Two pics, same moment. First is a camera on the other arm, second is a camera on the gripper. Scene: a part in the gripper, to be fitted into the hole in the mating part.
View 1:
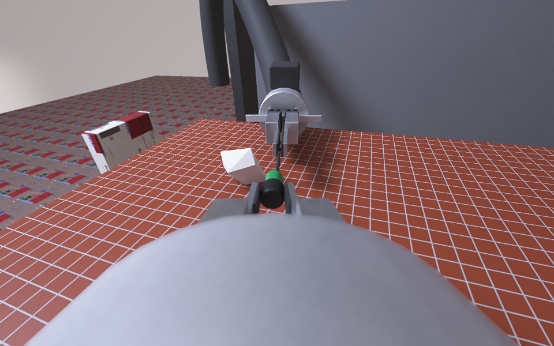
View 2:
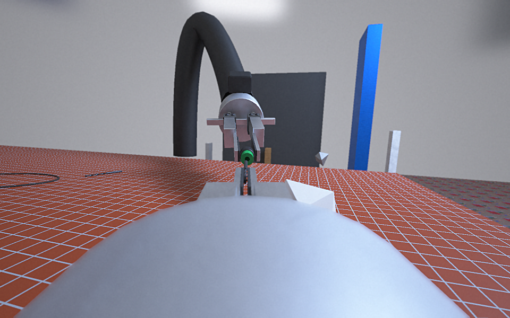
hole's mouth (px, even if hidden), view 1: (274, 177)
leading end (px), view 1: (277, 171)
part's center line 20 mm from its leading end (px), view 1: (278, 160)
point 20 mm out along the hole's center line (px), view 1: (276, 165)
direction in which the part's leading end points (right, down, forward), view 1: [-0.06, 0.42, -0.90]
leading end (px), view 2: (245, 161)
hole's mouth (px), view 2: (247, 159)
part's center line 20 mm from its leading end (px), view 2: (245, 168)
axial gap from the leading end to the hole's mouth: 10.2 mm
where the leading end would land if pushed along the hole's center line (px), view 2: (245, 159)
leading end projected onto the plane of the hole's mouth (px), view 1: (276, 177)
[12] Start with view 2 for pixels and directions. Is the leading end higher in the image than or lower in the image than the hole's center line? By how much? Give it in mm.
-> 0.1 mm lower
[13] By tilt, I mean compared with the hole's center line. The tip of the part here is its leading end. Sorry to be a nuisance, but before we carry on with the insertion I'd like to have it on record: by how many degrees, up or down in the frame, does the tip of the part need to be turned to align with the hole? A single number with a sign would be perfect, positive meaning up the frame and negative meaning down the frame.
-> -2°
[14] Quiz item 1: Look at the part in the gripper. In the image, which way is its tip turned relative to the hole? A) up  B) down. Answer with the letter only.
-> A
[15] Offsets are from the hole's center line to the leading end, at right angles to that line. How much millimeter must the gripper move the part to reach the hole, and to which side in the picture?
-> 1.2 mm to the right
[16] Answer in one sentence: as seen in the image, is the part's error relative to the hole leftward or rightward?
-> Its error is leftward.
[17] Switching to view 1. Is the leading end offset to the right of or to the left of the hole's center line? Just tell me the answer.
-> right
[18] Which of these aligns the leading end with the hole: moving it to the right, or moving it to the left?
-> left
